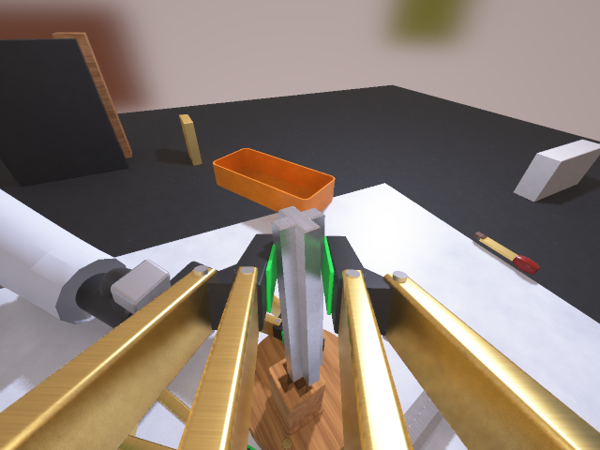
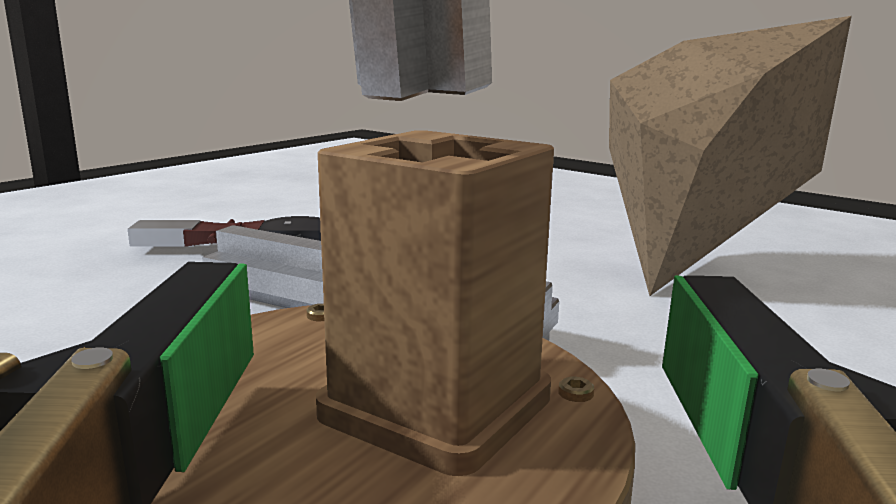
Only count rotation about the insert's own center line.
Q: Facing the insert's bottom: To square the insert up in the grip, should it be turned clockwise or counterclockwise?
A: Counterclockwise
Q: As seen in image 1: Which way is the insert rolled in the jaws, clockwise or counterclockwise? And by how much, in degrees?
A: Counterclockwise, 32°
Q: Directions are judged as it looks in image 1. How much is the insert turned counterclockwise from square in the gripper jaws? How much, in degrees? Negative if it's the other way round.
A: +32
